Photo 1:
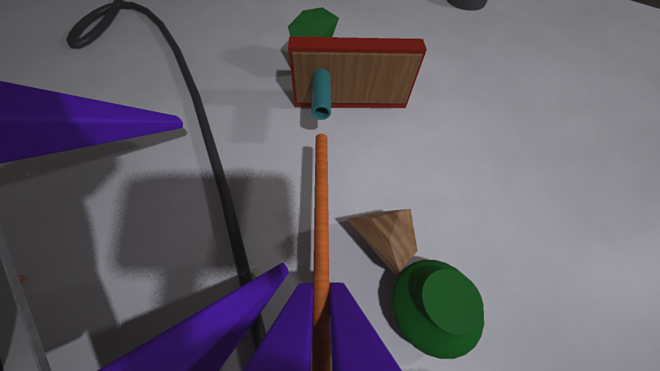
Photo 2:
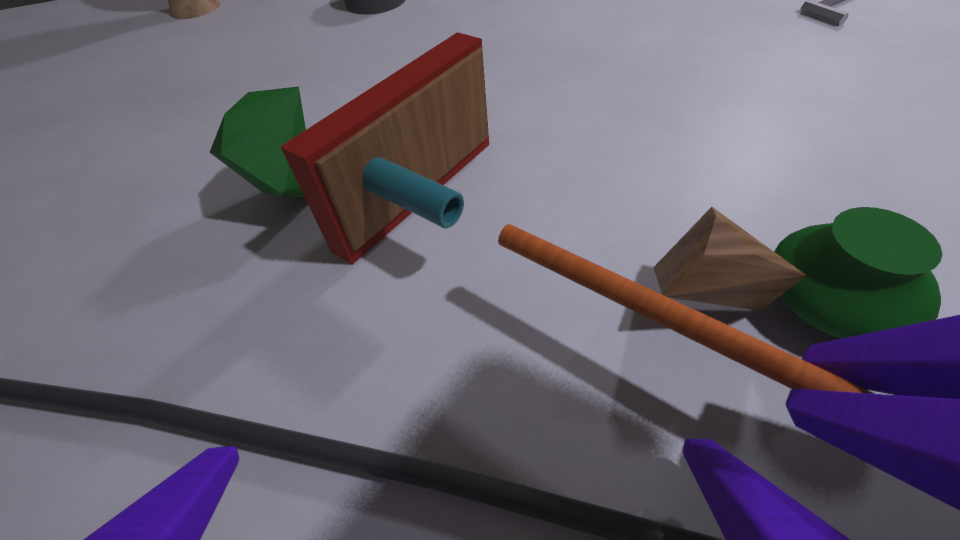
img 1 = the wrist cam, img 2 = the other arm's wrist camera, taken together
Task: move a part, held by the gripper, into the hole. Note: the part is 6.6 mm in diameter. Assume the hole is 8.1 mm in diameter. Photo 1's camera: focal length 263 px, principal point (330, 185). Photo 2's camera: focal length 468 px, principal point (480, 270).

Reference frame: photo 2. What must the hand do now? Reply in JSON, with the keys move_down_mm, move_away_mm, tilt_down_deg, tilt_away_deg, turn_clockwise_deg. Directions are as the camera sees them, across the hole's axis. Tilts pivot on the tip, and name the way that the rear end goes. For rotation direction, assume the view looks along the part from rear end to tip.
{"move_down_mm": 0.3, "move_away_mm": 0.4, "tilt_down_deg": 0, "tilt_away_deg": 0, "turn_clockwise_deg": 0}
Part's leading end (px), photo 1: (321, 137)
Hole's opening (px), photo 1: (321, 113)
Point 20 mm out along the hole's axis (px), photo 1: (321, 139)
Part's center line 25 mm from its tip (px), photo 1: (321, 175)
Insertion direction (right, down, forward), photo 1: [-0.02, -0.86, 0.51]
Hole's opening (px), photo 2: (452, 211)
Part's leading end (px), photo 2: (504, 234)
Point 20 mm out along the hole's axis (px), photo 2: (507, 237)
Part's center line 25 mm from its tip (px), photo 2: (583, 272)
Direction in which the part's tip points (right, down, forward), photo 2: [-0.80, -0.42, 0.43]
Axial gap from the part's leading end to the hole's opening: 19.2 mm
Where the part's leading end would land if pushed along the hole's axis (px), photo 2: (452, 209)
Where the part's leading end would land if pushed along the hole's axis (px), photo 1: (321, 112)
